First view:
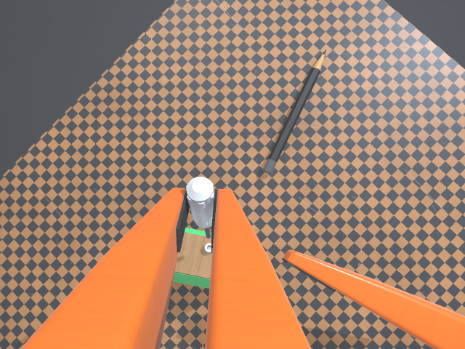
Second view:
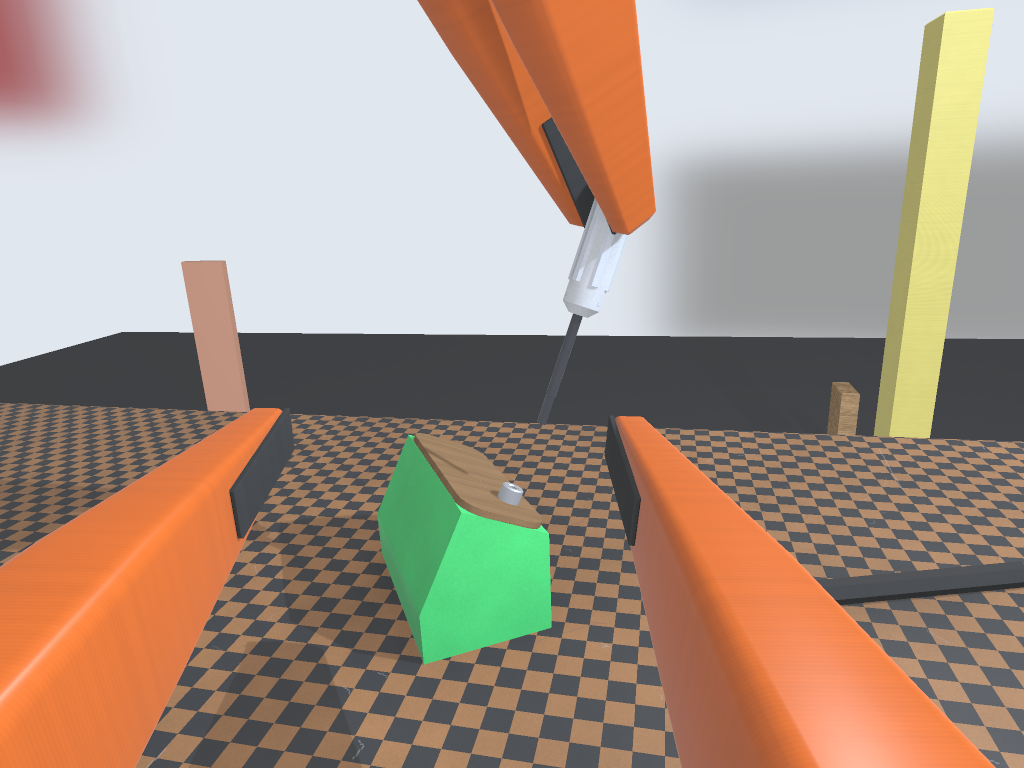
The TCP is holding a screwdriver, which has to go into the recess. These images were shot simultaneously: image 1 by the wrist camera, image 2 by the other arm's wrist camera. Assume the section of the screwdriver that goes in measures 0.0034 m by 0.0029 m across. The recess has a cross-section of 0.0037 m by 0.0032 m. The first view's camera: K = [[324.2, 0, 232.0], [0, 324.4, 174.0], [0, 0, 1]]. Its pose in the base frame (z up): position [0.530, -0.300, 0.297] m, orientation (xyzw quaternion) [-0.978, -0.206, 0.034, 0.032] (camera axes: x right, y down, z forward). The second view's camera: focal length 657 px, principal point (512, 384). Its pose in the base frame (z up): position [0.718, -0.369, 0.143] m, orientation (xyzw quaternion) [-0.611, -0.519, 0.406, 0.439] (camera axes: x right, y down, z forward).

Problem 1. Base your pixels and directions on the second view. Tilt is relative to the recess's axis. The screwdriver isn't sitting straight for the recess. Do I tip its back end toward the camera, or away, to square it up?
Away

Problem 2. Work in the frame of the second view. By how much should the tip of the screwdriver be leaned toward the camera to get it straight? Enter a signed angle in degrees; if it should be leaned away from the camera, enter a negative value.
2°

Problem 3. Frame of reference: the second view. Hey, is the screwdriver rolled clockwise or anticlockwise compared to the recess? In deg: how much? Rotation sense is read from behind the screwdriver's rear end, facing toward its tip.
Can't tell exactly from this view: somewhere between 27° clockwise and 19° anticlockwise. A closer look or another angle would help.

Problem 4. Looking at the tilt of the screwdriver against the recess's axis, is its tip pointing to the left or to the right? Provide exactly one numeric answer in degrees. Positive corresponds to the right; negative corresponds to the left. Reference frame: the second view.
4

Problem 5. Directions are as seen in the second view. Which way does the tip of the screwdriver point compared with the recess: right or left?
Right

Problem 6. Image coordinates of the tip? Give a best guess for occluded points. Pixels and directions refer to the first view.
(208, 236)

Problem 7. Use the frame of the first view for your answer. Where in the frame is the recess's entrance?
(209, 247)

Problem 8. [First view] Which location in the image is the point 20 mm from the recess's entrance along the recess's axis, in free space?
(208, 238)

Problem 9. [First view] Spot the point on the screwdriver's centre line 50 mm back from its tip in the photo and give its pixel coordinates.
(204, 212)

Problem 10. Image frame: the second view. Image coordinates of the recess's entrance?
(513, 486)

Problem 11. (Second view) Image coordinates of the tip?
(541, 423)

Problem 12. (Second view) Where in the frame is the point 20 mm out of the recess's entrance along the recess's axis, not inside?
(535, 432)

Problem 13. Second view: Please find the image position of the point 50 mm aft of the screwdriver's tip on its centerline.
(590, 279)

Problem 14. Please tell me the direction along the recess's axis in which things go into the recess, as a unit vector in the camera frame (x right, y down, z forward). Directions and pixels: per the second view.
[-0.38, 0.92, 0.11]

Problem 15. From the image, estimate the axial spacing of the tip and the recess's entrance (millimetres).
23.5 mm

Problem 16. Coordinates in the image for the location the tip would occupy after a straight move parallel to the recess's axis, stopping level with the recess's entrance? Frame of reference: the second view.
(514, 486)

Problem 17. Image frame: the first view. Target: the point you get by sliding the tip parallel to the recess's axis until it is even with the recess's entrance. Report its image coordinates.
(209, 246)
